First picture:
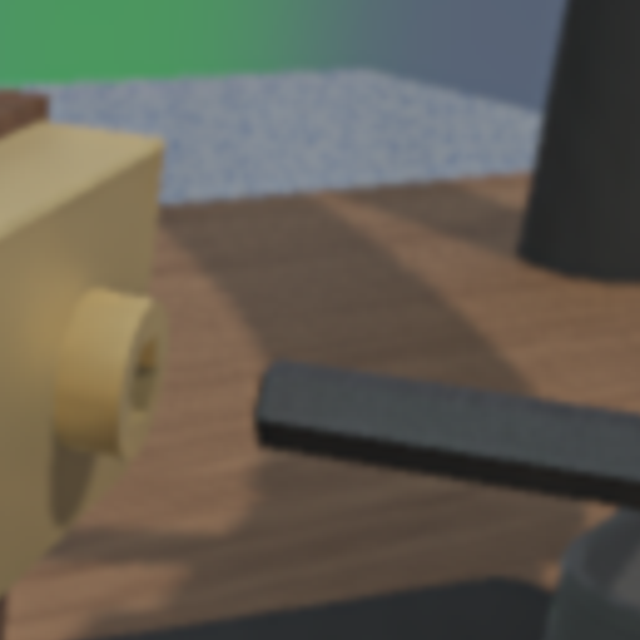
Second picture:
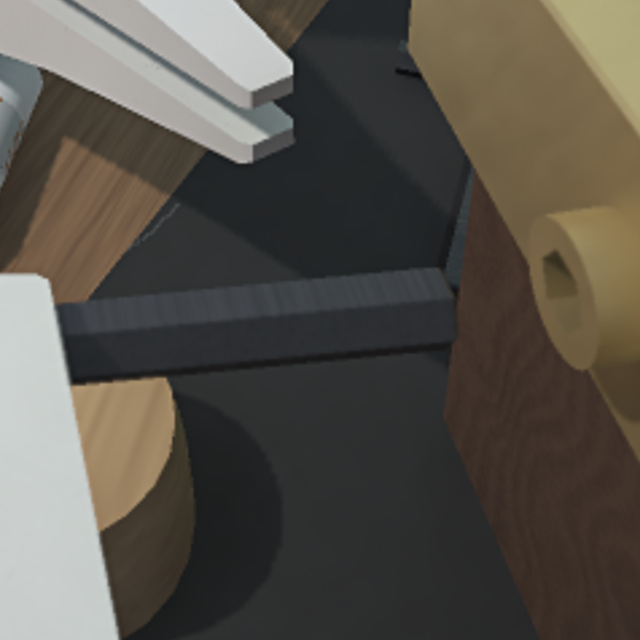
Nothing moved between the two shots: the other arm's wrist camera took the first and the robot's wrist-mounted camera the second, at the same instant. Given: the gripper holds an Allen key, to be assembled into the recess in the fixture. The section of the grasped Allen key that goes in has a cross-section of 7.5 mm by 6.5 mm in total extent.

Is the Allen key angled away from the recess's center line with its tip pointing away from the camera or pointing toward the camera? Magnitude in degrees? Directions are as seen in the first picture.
away, 2 deg
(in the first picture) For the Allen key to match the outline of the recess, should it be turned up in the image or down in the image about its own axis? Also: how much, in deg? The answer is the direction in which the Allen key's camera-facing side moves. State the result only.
up, 3 deg
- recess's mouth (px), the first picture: (143, 380)
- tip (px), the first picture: (263, 402)
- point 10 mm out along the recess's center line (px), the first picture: (259, 401)
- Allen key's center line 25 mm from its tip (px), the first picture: (575, 451)
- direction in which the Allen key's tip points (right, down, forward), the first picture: [-0.91, -0.20, 0.37]
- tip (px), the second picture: (446, 308)
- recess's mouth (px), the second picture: (561, 291)
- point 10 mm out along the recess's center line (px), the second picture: (451, 308)
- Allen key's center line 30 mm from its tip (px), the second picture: (112, 340)
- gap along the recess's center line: 10.4 mm
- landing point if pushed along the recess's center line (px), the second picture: (561, 291)
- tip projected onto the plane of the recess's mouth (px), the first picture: (143, 380)
